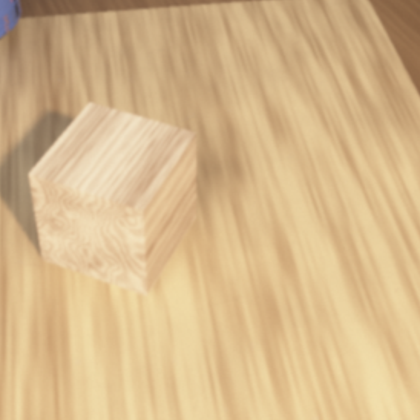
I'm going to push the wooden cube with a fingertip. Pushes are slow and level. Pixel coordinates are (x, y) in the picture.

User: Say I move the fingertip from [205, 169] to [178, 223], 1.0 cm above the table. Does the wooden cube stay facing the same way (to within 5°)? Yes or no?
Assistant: No
